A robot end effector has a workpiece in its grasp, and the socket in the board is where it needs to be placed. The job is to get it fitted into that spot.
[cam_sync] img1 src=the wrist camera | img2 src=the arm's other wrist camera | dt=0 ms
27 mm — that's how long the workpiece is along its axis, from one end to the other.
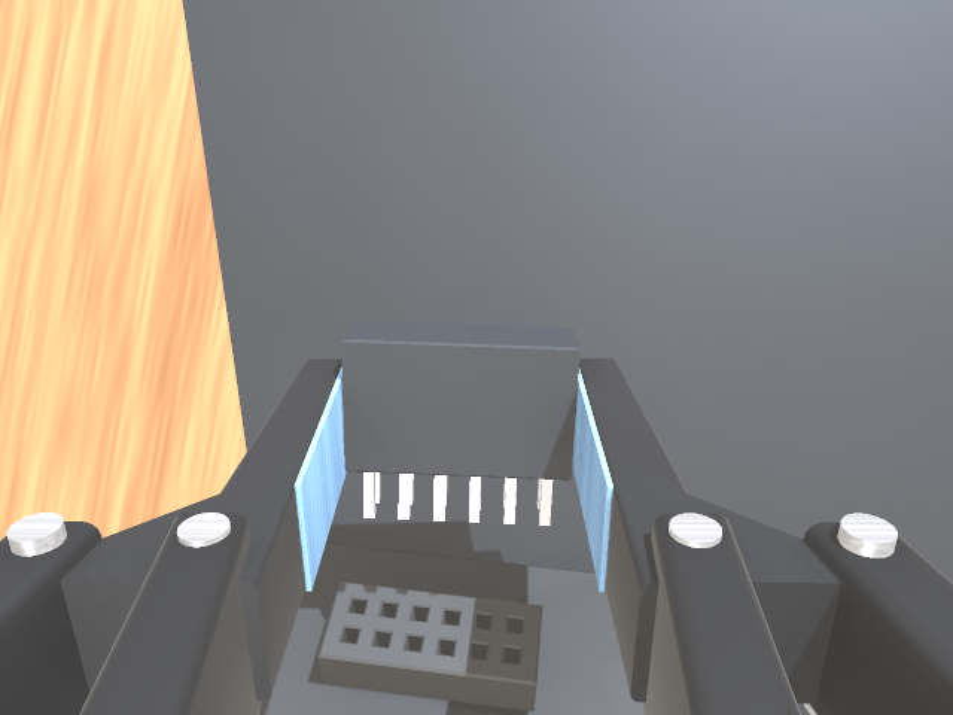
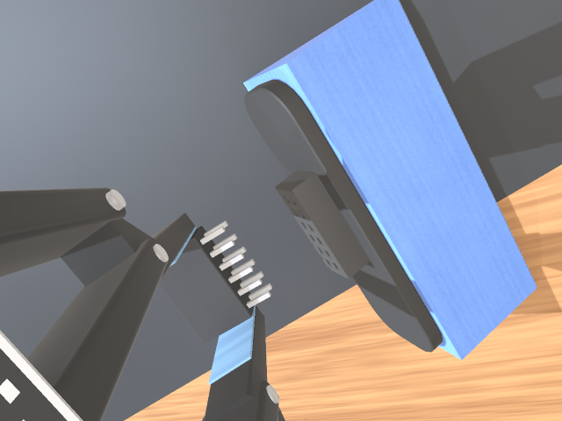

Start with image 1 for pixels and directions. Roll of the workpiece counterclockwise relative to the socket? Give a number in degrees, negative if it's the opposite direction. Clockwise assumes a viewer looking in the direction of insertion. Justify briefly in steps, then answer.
Across its leading end, its midline runs from (367, 507) to (548, 515)
Matched to the socket, that would run from (369, 503) to (548, 519)
So it's rolled about 6° counterclockwise
Final answer: 6
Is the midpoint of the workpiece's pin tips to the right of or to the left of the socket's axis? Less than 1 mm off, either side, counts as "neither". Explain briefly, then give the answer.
Leading end at (457, 511), socket at (432, 629)
Gap along the axis ≈ 19.2 mm
Pushed straight in, it lands at (459, 582)
Its miss has a component of 29.7 px right
Scale that way ≈ 6.22 px/mm
Offset = 29.7 / 6.22 = 4.8 mm
Final answer: right
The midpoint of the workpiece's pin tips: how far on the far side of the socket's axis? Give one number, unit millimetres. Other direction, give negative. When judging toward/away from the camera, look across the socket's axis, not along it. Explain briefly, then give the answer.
Image 1: leading end at (457, 511), socket at (432, 629)
Image 2: leading end at (248, 258), socket at (311, 233)
Let g be the gap along the axis, d the offset away from image 1's camera, and s the offset to the right in image 1
s ≈ 4.8 mm
In image 1 it looks 16.2 mm out along the axis: 0.48 g + 0.87 d - 0.03 s = 16.2
In image 2 it looks 20.3 mm out along the axis: 0.97 g + 0.23 d - 0.05 s = 20.3
Solving: g = 19.2 mm, d = 8.2 mm
Final answer: 8.2
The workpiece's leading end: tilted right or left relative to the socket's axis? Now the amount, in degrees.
left, 4 deg
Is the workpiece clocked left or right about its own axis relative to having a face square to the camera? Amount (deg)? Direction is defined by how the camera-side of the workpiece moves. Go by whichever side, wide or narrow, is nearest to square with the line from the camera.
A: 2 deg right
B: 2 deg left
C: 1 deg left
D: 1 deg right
B
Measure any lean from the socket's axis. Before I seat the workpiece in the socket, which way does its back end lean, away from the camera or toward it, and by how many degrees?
Away from the camera, by 26 degrees.
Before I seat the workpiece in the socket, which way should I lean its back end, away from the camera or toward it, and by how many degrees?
Toward the camera, by 26 degrees.
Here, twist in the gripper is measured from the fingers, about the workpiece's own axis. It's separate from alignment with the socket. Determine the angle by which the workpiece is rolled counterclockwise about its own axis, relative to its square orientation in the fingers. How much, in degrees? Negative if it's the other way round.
-1
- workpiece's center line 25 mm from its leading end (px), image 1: (461, 349)
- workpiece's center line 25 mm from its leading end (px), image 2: (185, 295)
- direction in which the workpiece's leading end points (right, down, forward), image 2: [0.83, -0.50, -0.23]
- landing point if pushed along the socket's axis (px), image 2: (294, 221)
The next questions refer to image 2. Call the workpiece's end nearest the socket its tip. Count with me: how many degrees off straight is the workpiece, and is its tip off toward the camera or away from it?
25 degrees, toward the camera.
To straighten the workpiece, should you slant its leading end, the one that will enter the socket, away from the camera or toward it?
away
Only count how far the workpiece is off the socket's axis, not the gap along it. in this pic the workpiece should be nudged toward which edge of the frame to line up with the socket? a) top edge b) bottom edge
b
